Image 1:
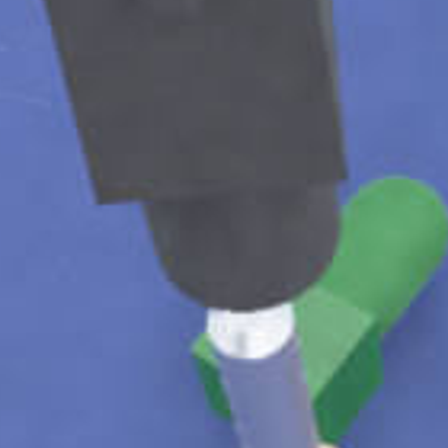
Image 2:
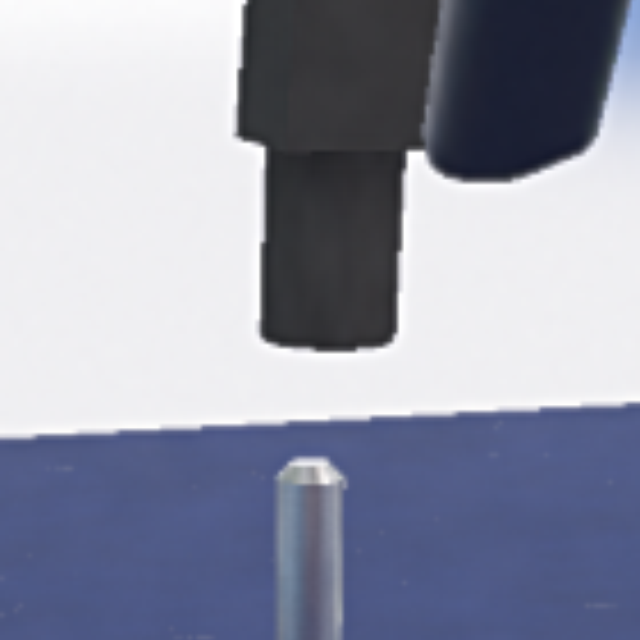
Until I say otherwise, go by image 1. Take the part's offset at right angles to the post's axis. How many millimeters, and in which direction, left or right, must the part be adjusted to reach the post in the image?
1.4 mm, left
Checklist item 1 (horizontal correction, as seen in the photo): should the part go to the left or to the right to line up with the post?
Left
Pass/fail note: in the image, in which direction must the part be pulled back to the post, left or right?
Left
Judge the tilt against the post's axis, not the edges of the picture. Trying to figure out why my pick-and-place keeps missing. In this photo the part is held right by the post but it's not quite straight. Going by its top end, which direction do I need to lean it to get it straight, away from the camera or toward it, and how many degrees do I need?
Away from the camera, 2.6°
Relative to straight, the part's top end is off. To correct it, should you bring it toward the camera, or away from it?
away
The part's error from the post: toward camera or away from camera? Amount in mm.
Toward camera, 0.8 mm.
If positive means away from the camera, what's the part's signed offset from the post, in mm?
-0.8 mm
